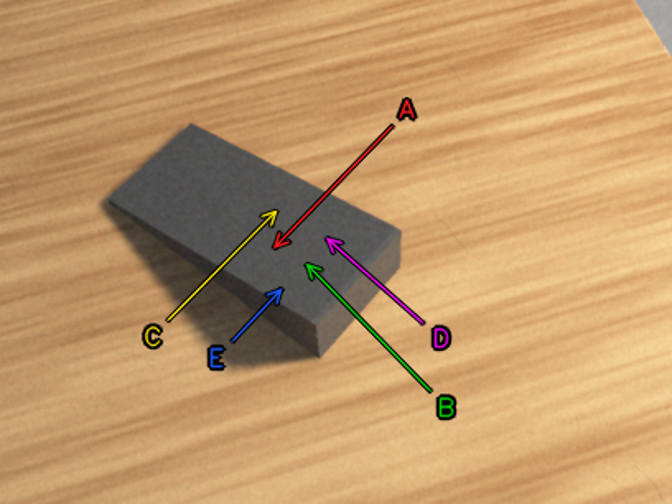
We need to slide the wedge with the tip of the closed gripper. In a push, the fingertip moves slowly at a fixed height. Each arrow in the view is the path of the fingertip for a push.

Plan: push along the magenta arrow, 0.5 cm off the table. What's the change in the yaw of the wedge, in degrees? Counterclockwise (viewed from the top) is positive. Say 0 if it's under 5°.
22
